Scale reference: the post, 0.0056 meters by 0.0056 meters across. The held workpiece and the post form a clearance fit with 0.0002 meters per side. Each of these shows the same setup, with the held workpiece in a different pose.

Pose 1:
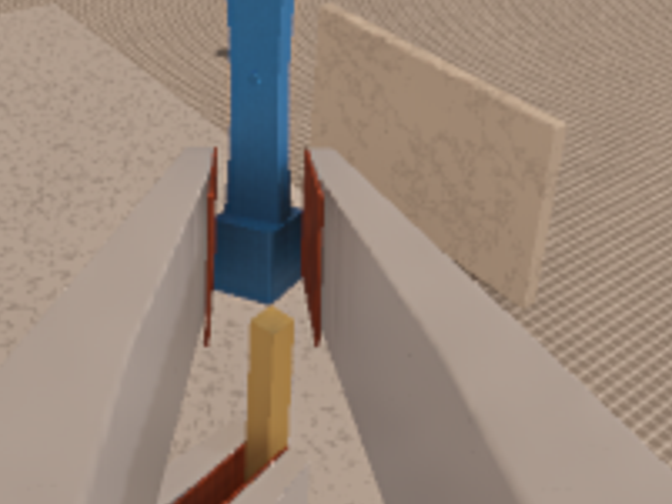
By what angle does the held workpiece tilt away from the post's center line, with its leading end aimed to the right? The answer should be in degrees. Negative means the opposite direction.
2
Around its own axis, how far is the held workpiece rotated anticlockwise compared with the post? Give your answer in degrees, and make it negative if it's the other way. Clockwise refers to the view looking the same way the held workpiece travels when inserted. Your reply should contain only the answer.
13
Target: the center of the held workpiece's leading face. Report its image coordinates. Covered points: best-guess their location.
(257, 284)
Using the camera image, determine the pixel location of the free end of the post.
(272, 319)
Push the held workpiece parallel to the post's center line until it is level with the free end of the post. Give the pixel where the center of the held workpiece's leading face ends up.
(256, 319)

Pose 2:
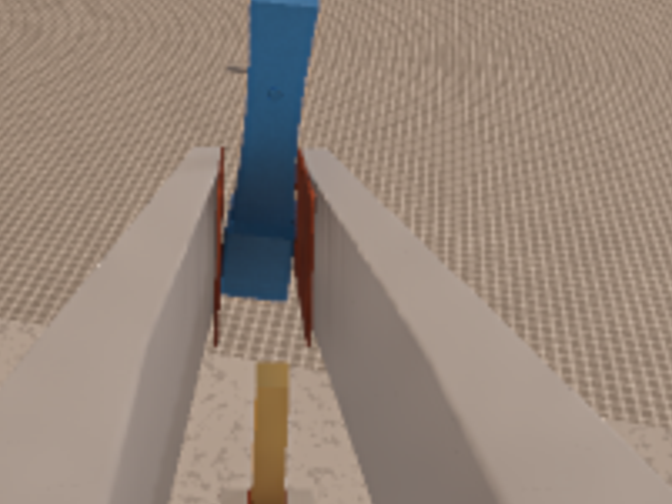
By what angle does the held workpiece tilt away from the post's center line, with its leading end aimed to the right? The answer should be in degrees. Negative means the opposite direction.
-3
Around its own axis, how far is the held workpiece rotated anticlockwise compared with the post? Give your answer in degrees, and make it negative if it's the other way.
-5
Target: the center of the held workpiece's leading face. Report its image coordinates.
(255, 278)
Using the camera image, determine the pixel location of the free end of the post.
(272, 374)
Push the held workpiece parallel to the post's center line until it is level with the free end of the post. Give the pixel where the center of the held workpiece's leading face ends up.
(253, 331)

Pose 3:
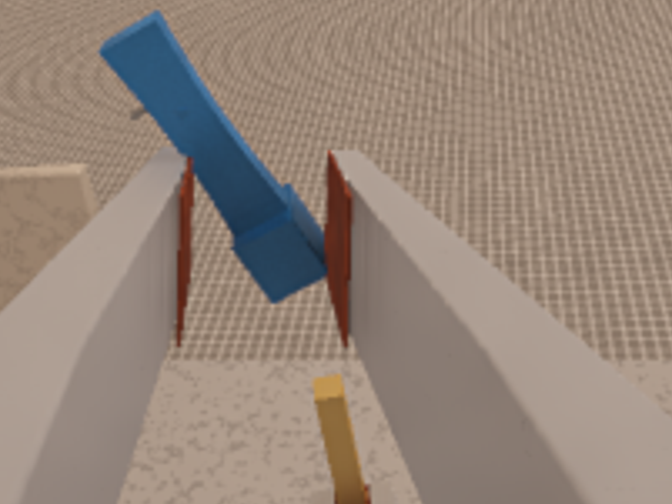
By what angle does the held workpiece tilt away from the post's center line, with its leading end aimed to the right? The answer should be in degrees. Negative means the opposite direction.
20
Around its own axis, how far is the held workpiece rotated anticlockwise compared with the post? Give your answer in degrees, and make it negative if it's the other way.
1
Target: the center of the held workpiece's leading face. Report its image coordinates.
(300, 269)
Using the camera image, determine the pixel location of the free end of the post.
(327, 386)
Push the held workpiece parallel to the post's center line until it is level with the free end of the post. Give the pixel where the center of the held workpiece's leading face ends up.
(330, 408)

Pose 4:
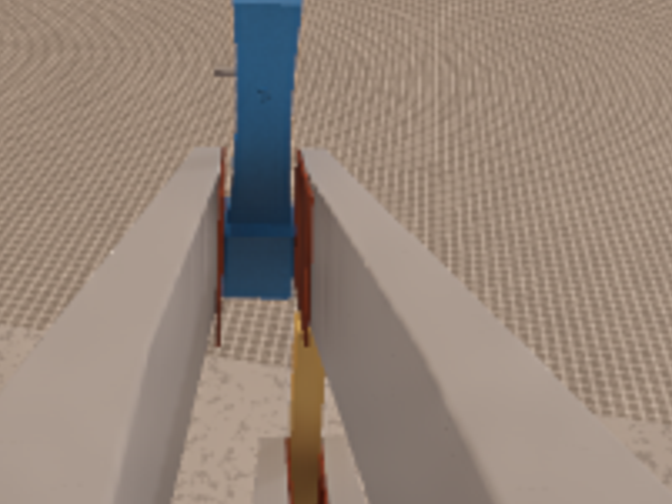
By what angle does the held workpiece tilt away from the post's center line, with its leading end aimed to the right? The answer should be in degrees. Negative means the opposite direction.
0
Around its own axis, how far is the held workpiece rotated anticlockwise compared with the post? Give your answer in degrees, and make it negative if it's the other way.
-1
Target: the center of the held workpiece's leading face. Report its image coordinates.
(257, 278)
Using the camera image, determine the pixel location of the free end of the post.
(311, 321)
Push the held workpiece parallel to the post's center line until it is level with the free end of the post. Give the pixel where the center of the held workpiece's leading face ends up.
(255, 325)

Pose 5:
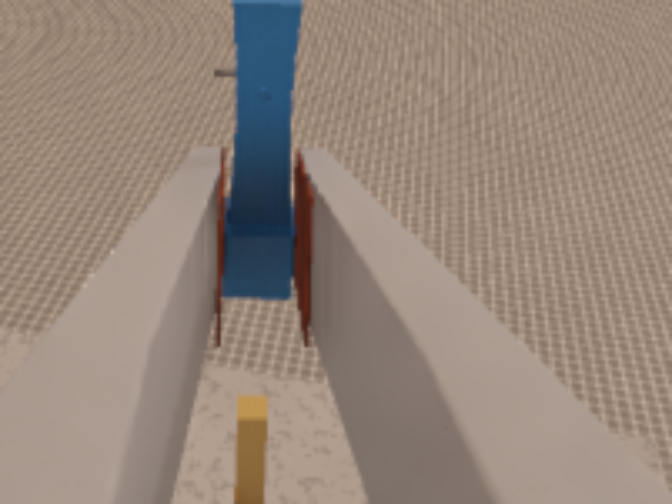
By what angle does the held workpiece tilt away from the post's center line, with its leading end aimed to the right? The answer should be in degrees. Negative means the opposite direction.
0
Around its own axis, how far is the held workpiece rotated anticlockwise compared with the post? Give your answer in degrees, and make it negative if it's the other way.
0
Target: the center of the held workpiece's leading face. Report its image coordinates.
(257, 278)
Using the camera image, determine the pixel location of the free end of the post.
(252, 406)
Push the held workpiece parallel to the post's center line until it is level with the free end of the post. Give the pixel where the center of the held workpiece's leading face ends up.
(252, 406)

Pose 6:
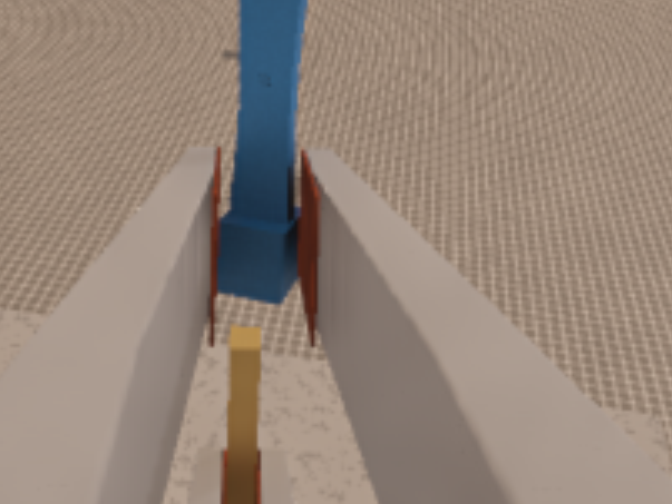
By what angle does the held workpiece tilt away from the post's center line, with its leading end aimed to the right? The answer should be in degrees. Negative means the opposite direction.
-1
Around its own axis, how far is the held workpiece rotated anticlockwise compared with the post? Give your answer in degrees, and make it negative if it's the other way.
-20
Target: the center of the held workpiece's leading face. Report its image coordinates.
(258, 284)
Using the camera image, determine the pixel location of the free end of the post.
(245, 337)
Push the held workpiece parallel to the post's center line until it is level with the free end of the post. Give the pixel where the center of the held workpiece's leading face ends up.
(256, 340)
